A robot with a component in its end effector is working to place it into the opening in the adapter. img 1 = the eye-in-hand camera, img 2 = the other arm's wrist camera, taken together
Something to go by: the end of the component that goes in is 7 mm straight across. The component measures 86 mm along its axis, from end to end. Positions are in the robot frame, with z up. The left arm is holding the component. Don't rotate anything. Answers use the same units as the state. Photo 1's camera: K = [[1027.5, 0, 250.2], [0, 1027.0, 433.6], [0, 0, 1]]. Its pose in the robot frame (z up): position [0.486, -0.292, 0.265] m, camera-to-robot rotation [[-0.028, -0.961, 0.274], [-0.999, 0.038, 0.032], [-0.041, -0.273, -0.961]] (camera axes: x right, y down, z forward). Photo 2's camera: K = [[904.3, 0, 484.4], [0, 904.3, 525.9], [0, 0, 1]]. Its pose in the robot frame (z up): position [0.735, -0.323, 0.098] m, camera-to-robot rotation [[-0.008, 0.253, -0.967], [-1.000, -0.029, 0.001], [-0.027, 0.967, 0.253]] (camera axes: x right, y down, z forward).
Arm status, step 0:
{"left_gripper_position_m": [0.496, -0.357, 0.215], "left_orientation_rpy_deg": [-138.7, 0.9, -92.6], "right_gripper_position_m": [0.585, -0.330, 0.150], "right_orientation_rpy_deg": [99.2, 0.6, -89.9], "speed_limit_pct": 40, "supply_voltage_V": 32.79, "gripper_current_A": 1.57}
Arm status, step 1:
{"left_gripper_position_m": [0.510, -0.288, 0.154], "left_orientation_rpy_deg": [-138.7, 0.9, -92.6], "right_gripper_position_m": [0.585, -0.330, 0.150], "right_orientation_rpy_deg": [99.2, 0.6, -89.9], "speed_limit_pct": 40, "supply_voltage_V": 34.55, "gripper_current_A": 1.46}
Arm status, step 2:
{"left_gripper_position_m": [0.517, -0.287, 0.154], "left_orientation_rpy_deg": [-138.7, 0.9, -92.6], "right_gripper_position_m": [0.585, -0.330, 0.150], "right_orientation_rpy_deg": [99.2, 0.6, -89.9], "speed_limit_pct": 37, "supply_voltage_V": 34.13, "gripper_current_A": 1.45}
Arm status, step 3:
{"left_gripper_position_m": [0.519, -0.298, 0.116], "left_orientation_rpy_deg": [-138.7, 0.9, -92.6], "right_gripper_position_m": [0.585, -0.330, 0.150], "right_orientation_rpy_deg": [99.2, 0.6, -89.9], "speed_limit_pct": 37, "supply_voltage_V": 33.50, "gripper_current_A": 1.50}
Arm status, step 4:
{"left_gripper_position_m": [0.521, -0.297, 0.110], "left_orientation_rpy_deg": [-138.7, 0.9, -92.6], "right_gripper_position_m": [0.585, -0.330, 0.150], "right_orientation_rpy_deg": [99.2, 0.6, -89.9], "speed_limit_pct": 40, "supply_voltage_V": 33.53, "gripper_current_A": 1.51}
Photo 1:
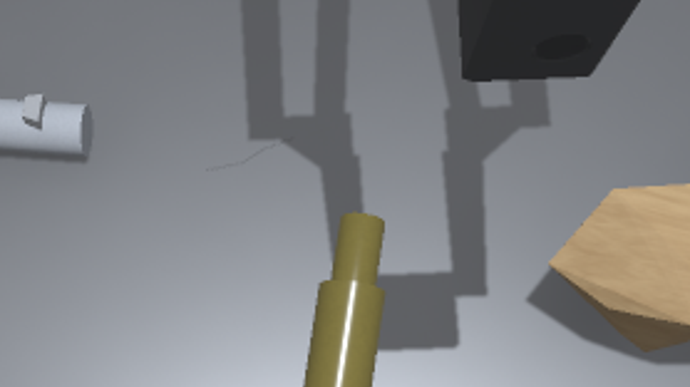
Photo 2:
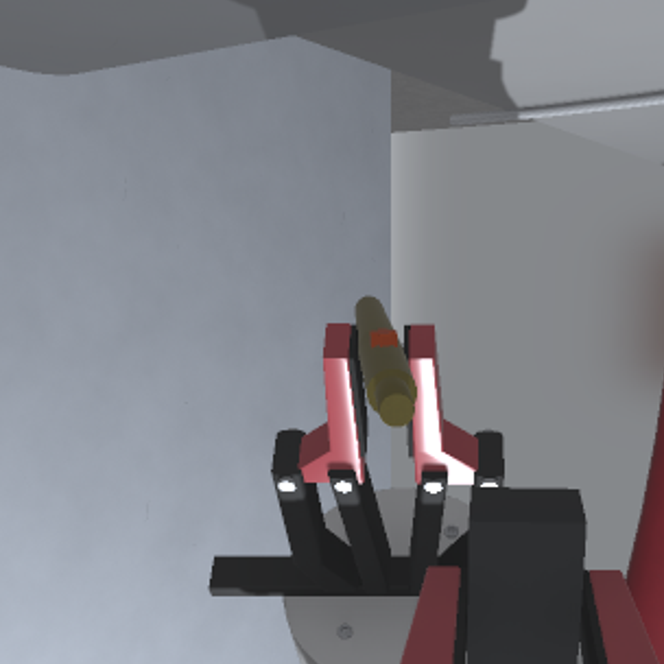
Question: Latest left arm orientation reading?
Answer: [-138.7, 0.9, -92.6]

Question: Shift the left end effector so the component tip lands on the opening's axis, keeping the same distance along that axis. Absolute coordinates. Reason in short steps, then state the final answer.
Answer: Now at [0.521, -0.297, 0.110]
Move by [-0.003, -0.027, 0.018]
x: 0.521 - 0.003 = 0.518
y: -0.297 - 0.027 = -0.324
z: 0.110 + 0.018 = 0.128
=> [0.518, -0.324, 0.128]

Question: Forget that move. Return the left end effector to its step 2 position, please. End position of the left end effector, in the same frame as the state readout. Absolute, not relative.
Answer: [0.517, -0.287, 0.154]
